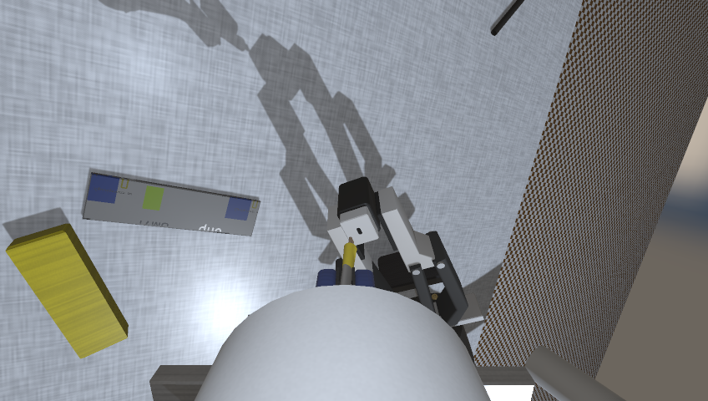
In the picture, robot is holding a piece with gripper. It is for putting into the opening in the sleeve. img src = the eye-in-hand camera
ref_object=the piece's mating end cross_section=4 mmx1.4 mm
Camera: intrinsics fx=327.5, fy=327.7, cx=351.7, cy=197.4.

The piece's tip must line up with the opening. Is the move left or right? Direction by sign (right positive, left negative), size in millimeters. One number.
3.9
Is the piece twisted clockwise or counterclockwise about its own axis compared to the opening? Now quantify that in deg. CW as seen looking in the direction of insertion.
Unclear from this view: somewhere between 17° clockwise and 22° counterclockwise. A closer look or another angle would help.
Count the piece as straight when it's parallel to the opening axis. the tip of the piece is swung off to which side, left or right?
right
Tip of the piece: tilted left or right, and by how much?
Right by 5°
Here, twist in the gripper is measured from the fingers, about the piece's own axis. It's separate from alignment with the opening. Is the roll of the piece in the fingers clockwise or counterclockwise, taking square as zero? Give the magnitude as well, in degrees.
Hard to tell from this view: somewhere between 2° clockwise and 36° counterclockwise. I'd look again from closer, or from another side.
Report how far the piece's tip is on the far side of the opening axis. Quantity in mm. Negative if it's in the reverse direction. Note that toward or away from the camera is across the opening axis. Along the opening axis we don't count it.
-2.4
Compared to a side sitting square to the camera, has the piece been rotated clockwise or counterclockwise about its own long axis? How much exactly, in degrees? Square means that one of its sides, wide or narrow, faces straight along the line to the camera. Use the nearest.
Hard to tell from this view: probably between 7° clockwise and 32° counterclockwise. A closer look or another angle would help.
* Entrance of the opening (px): (359, 231)
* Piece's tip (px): (351, 239)
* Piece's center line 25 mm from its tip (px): (346, 281)
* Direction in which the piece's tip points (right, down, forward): [0.09, -0.57, 0.82]
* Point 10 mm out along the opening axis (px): (359, 245)
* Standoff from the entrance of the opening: 8.8 mm
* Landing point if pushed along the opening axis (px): (351, 227)
